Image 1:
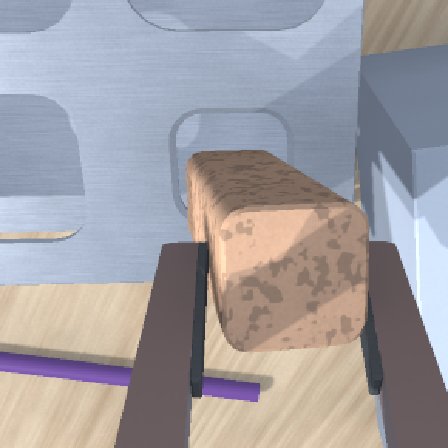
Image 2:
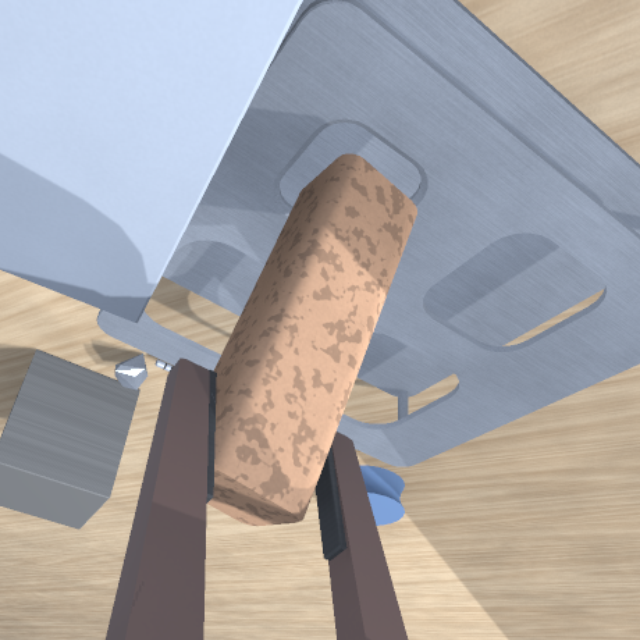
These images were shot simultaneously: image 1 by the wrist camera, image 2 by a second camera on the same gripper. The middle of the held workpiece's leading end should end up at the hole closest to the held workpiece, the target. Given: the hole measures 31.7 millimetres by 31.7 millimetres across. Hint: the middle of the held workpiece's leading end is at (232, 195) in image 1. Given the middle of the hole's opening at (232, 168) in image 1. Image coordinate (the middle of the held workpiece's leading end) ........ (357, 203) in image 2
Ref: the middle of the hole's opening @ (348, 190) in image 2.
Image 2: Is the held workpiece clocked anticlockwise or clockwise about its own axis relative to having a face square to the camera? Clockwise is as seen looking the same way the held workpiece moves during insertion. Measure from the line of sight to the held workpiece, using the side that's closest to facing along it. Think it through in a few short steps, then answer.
Across its tip, its midline runs from (322, 173) to (390, 231)
Square to the camera, that would run from (315, 185) to (399, 221)
So it's rolled about 23° clockwise
=> Clockwise

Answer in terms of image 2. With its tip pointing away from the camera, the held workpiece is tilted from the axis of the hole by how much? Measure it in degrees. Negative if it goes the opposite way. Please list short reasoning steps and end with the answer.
If it were straight, the held workpiece would be seen about 40° from end-on
It's seen about 46° from end-on
Its rear end leans 46 - 40 = 6° further from the camera, so its tip points nearer to the camera
=> -6

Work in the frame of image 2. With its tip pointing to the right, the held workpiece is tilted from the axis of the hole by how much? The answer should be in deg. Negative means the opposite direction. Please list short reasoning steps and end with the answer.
Tip at (357, 203)
50 mm back along its center line: (290, 359)
If it were straight, that would be at (344, 358)
The difference has a component of 54.7 px to the left
At about 4.53 px/mm, that's 54.7 / 4.53 = 12.1 mm
Its rear end leans asin(12.1 / 50) = 14° that way, so its tip points to the right
=> 14

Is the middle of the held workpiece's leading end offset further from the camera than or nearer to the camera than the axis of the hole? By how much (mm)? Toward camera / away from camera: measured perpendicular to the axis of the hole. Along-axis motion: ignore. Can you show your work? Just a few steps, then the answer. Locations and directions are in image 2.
Image 2: tip at (357, 203), hole at (348, 190)
Image 1: tip at (232, 195), hole at (232, 168)
Let g be the gap along the axis, d the offset away from image 2's camera, and s the offset to the right in image 2
s ≈ 2.7 mm
In image 2 it looks 2.9 mm out along the axis: 0.63 g + 0.78 d - 0.01 s = 2.9
In image 1 it looks 7.4 mm out along the axis: 0.34 g - 0.73 d + 0.6 s = 7.4
Solving: g = 9.2 mm, d = -3.6 mm
=> 3.6 mm nearer

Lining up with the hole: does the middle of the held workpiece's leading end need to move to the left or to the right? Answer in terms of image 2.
Left

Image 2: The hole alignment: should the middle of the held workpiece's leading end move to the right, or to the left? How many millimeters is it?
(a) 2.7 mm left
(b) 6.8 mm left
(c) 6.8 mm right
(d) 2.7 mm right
a

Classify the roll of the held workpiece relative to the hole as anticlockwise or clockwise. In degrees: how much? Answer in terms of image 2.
1 deg clockwise

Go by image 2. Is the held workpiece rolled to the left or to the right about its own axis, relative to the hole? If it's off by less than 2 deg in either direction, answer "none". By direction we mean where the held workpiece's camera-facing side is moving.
none
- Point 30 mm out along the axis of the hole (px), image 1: (230, 209)
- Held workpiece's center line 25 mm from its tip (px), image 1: (244, 212)
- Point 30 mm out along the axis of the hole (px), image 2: (340, 271)
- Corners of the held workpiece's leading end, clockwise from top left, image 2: (297, 196), (351, 148), (422, 210), (362, 249)
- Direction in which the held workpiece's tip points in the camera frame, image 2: [0.36, -0.84, 0.40]
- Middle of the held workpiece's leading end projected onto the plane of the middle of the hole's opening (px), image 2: (359, 179)
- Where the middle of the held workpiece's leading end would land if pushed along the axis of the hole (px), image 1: (232, 183)
